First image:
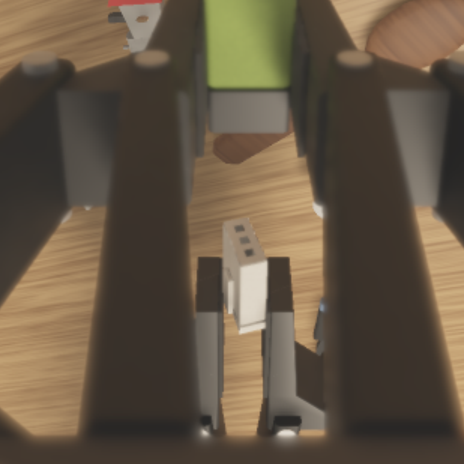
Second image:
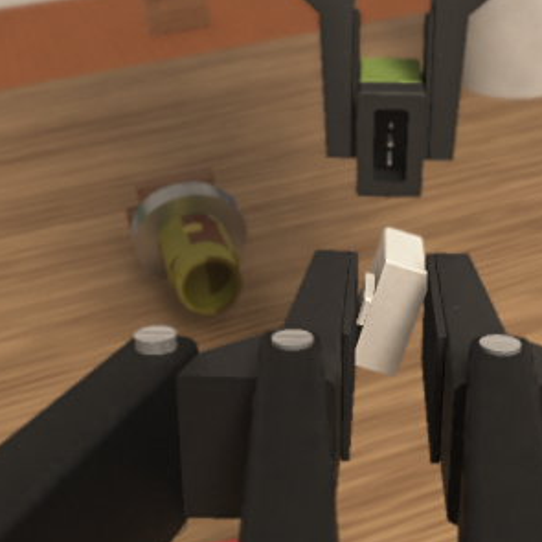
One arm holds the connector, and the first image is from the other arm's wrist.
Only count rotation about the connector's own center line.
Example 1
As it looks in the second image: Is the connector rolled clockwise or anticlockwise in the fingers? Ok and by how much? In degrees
clockwise, 17°
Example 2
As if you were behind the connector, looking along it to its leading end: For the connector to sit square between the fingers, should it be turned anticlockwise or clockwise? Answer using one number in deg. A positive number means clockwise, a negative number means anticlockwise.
-17
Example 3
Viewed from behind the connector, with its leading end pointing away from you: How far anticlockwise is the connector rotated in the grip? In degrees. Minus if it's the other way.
-17
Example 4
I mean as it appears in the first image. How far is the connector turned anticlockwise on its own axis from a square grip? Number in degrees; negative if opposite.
17
